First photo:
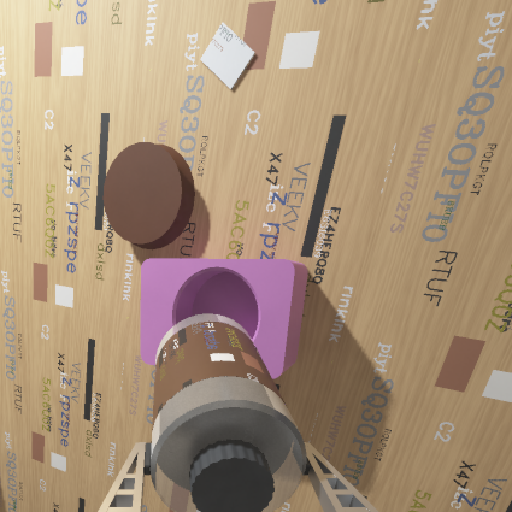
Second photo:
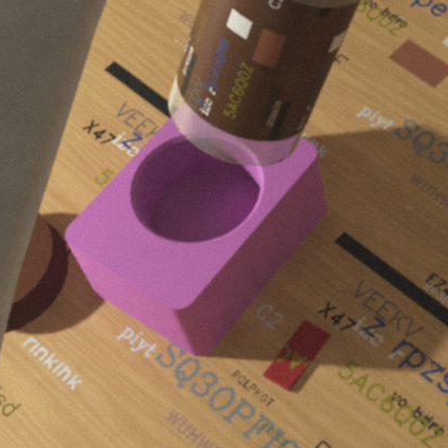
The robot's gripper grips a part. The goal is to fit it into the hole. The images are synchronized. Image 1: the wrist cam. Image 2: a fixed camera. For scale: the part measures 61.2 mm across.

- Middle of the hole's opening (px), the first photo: (214, 317)
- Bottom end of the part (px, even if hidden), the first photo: (205, 362)
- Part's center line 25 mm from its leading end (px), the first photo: (209, 379)
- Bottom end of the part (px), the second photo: (233, 121)
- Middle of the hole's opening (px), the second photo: (197, 186)
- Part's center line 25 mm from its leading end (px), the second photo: (249, 80)
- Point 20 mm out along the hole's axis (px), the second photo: (189, 163)
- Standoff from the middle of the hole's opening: 52 mm
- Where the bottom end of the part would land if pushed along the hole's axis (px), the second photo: (251, 185)
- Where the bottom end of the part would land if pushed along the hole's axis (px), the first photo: (232, 351)

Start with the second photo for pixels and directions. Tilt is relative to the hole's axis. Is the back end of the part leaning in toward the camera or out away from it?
away

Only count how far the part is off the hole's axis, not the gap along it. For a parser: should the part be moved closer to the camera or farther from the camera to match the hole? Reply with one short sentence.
It should be moved farther from the camera.

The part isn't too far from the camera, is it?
No, it isn't.

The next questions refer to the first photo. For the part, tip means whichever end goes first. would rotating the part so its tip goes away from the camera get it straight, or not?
no
